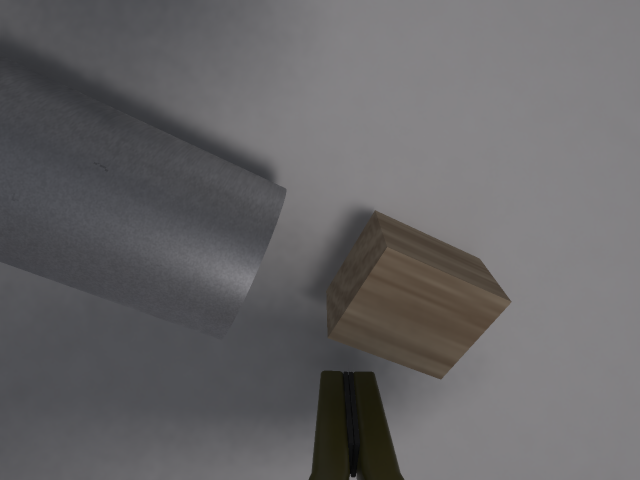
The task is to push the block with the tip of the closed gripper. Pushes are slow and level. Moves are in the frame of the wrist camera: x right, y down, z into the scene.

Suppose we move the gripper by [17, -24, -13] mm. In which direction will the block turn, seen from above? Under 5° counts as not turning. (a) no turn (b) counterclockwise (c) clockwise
b

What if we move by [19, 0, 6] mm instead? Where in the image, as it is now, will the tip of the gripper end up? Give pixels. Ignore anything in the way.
[411, 379]

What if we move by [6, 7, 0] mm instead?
[369, 413]

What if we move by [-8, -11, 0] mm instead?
[318, 347]

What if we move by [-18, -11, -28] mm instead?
[263, 387]

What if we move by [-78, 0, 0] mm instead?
[55, 387]
